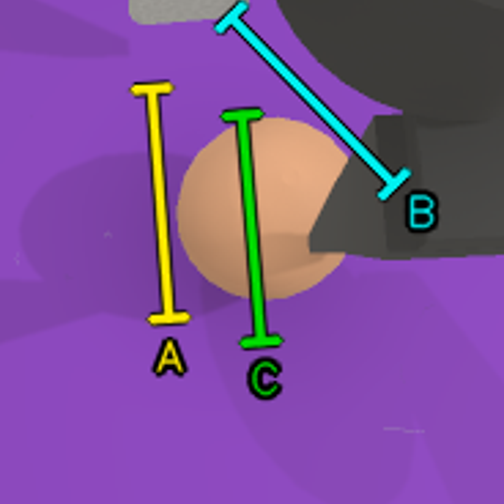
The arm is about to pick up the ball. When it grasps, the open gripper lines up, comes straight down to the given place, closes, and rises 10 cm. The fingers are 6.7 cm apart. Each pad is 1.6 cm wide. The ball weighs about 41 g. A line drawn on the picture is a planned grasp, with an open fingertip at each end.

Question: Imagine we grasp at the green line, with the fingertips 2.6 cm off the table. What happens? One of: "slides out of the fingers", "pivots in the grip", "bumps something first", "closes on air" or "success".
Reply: success
